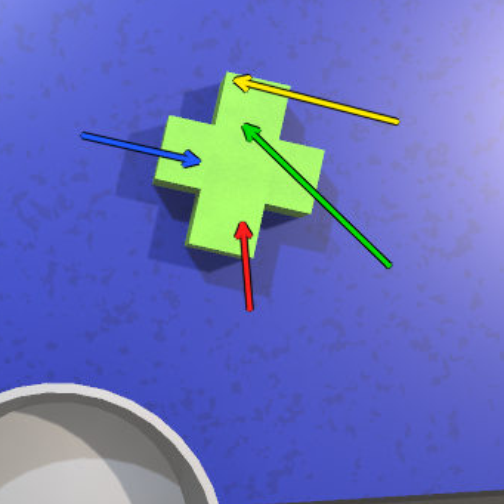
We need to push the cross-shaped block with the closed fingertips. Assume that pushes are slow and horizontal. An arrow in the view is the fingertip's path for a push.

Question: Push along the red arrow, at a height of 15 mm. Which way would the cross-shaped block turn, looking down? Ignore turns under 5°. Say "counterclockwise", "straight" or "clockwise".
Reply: straight
